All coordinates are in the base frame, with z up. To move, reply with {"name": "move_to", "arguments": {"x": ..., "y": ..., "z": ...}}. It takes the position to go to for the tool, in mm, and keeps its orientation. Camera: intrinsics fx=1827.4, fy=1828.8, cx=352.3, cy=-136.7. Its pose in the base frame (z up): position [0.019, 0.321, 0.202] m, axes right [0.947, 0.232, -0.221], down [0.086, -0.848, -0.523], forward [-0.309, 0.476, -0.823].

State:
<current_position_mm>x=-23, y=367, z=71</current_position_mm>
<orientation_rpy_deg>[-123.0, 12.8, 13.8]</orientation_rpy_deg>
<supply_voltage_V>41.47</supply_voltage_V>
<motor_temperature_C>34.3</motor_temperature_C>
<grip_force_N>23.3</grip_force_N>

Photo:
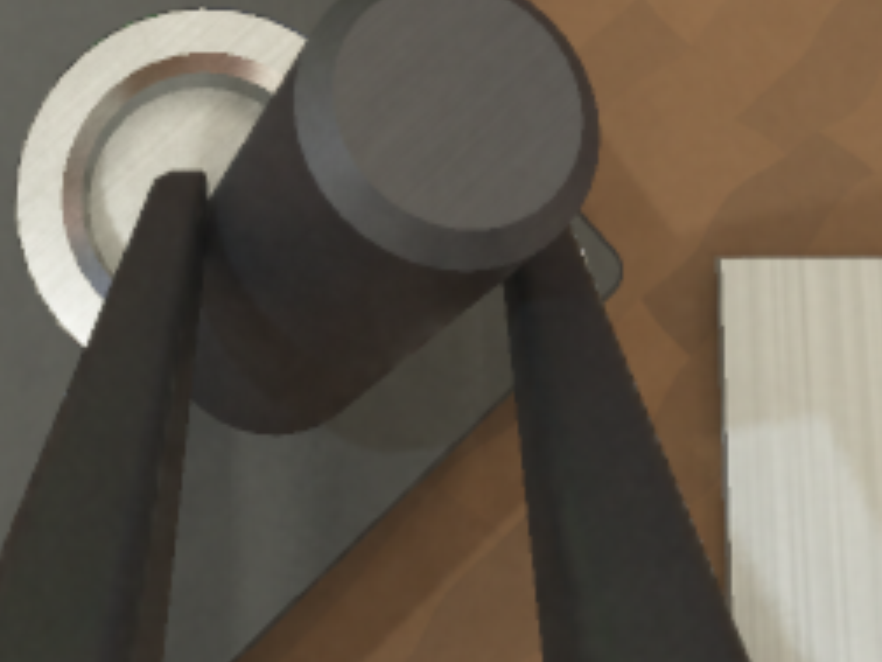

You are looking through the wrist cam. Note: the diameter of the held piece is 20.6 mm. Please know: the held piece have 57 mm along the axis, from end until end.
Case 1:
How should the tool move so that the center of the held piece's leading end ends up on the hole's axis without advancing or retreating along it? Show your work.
Now at x=-23, y=367, z=71
Move by x=-7, y=9, z=6
x: -23 - 7 = -30
y: 367 + 9 = 376
z: 71 + 6 = 77
So: {"name": "move_to", "arguments": {"x": -30, "y": 376, "z": 77}}

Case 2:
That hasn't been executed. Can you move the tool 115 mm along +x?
{"name": "move_to", "arguments": {"x": 92, "y": 367, "z": 71}}

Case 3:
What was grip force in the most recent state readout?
23.3 N
